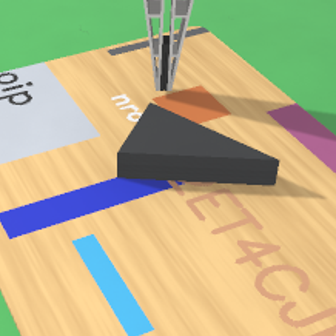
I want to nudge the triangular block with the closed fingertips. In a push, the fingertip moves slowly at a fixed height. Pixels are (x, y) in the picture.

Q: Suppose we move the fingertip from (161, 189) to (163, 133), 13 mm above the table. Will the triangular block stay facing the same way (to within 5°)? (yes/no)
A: no
